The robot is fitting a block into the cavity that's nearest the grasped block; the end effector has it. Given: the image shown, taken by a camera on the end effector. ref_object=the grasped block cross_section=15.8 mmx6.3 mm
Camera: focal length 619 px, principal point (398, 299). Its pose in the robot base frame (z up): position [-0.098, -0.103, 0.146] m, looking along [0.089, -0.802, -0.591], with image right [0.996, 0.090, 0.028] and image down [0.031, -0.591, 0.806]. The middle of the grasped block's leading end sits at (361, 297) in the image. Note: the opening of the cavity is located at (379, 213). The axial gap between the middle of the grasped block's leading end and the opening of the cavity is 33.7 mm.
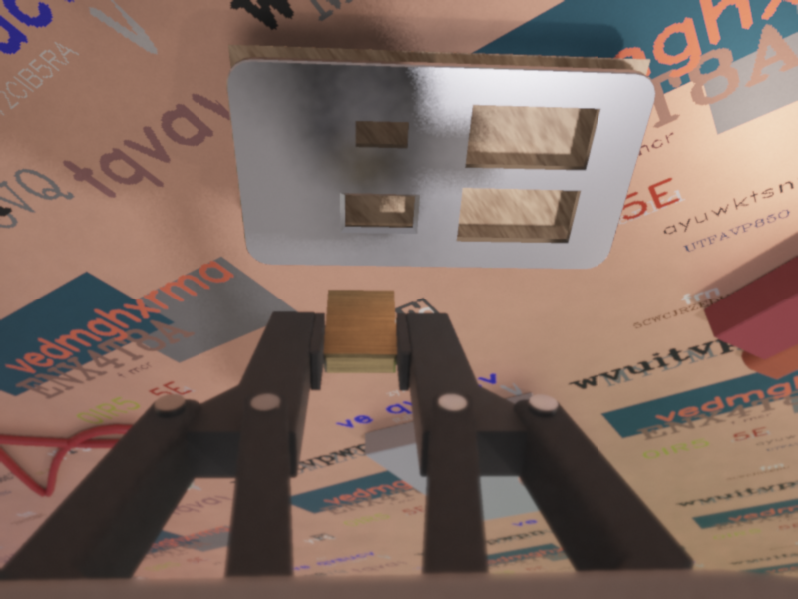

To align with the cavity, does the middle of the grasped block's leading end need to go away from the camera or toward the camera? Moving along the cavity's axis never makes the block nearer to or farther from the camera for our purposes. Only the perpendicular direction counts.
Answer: toward
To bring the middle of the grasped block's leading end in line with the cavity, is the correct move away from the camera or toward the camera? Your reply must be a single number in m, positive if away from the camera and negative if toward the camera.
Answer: -0.0043
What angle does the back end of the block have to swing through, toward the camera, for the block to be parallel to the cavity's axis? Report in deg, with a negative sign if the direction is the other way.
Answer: 6
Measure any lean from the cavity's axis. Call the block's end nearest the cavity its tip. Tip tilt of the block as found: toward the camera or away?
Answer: As found, the tip is tilted 6° toward the camera.
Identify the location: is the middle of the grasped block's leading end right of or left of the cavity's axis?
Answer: left
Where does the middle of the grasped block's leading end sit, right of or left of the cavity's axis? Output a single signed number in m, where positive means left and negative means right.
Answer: 0.0051
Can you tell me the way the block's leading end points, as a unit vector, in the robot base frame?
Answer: [0.01, -0.18, -0.98]
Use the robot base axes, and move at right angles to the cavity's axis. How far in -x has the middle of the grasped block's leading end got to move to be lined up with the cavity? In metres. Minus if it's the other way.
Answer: -0.0048
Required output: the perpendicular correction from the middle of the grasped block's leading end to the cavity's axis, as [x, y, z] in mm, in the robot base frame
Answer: [4.8, 4.4, -1.3]
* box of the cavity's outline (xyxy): [344, 196, 415, 229]
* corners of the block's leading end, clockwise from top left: (331, 289), (391, 290), (390, 304), (331, 304)
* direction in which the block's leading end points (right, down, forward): [-0.04, -0.69, 0.73]
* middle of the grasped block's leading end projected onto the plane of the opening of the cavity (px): (361, 227)
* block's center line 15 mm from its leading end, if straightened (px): (360, 337)
